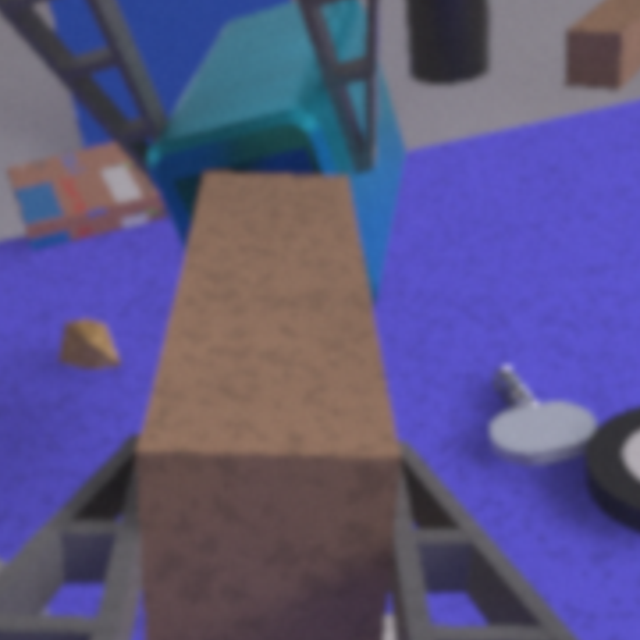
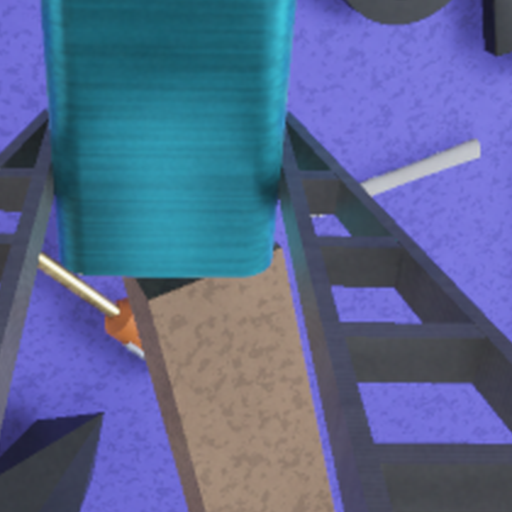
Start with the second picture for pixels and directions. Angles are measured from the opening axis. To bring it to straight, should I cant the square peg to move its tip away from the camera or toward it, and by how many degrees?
Tip toward the camera, 8.0°
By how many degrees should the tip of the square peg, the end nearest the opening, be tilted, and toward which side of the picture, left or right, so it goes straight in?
13.5° to the right
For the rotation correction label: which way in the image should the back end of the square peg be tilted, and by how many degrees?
Left, 13.5°
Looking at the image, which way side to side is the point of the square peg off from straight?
Left
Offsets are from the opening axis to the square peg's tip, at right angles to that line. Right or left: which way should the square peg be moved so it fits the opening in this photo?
left
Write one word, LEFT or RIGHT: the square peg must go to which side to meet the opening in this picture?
LEFT
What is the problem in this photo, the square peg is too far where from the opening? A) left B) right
B
